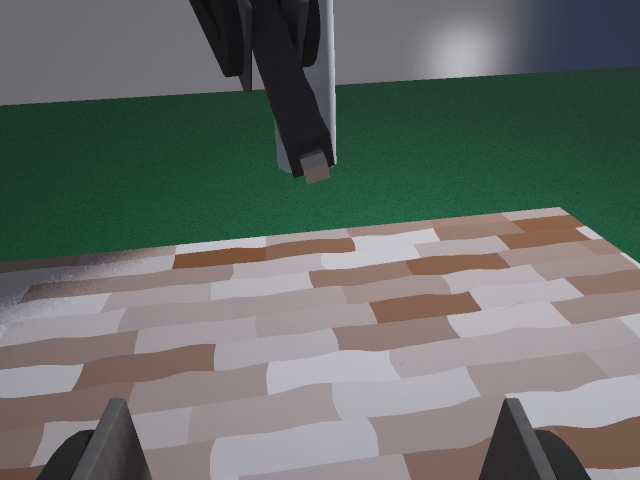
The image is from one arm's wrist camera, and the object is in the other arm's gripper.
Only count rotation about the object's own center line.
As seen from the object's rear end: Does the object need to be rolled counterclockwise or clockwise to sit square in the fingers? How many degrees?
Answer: Counterclockwise, 15.1°
